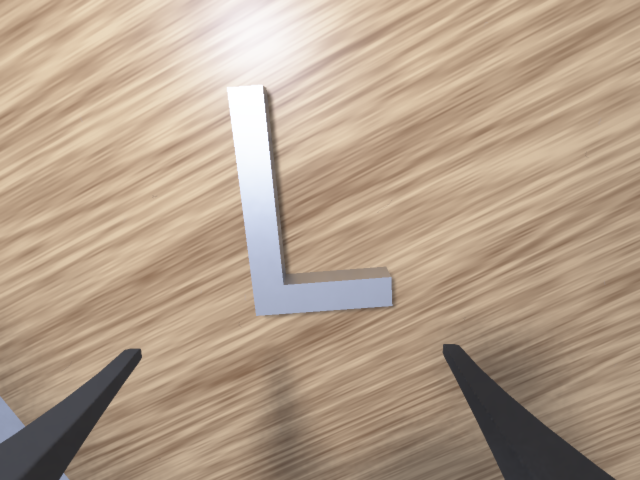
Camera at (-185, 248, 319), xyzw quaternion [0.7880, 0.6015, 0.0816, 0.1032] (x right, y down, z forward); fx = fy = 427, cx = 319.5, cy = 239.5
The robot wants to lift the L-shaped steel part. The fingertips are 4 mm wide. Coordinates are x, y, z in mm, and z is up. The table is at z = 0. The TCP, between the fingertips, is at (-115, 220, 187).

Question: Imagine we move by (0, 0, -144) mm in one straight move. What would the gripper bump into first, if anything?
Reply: Nothing

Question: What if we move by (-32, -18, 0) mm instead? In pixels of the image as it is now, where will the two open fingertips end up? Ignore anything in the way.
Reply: (54, 280) and (371, 276)

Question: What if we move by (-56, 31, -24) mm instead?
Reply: (190, 163) and (477, 159)

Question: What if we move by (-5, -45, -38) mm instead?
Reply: (76, 323) and (315, 320)

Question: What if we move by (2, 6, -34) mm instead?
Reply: (188, 311) and (435, 308)
